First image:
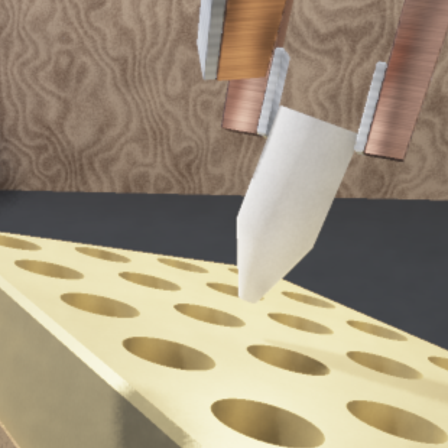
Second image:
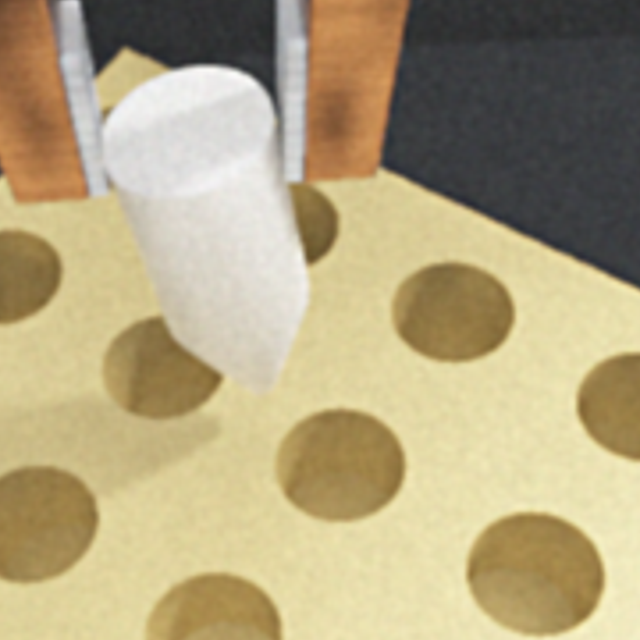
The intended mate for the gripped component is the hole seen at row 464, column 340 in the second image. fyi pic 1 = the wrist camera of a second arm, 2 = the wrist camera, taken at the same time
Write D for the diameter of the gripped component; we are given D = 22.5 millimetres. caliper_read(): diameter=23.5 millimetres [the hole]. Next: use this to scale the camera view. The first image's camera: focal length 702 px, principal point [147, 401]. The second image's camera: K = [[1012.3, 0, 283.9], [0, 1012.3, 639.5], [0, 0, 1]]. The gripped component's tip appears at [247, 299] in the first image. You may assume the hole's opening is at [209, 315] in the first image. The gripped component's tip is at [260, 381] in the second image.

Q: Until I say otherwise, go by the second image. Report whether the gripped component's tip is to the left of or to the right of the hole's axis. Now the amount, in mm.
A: 13.3 mm left
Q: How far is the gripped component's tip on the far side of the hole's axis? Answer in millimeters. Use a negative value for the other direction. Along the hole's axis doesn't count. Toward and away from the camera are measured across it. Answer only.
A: 10.9
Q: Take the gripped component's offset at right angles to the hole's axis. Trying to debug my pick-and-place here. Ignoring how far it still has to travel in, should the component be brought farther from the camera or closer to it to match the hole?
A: Closer
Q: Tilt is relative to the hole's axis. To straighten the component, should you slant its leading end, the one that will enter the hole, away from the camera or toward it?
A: away
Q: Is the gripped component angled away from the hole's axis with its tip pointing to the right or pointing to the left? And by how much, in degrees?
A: 7 degrees right
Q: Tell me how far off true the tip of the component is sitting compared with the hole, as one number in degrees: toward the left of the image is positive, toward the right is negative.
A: -7°
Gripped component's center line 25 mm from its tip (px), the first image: [281, 216]
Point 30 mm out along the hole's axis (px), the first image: [234, 219]
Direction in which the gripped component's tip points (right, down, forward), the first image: [-0.31, 0.85, 0.42]
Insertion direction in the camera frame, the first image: [-0.22, 0.91, 0.34]
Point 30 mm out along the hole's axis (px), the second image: [342, 360]
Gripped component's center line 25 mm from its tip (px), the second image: [229, 277]
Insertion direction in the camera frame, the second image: [0.04, 0.36, 0.93]
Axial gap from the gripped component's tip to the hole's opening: 10.2 mm
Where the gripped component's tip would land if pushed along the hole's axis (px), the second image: [264, 415]
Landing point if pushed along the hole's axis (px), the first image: [238, 332]
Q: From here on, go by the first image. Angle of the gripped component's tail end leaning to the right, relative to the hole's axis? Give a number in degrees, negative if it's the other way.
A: 6
